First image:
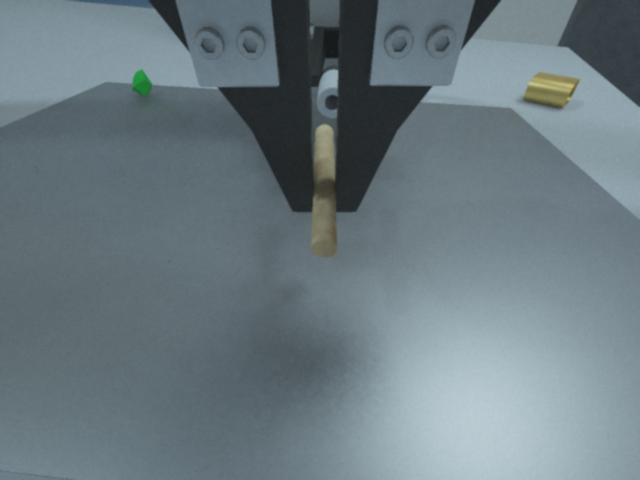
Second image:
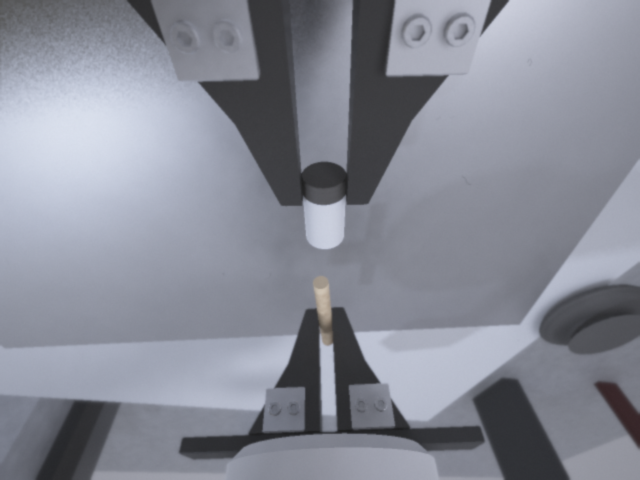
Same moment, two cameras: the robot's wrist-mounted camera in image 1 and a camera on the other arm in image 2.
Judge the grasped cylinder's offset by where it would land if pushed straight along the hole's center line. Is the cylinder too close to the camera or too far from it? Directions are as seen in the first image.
Too close
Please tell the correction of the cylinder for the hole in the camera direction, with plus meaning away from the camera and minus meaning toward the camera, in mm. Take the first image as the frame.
+1 mm
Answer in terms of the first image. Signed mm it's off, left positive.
2 mm
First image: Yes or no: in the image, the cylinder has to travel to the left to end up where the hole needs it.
No
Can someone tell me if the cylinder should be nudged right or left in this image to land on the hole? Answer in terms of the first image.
It should be nudged right.
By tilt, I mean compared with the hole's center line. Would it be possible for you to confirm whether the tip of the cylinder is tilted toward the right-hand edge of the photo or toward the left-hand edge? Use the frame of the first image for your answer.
It is tilted toward the left-hand edge.
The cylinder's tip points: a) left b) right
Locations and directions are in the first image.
a
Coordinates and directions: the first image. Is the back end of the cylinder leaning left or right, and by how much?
Right, 2.7°
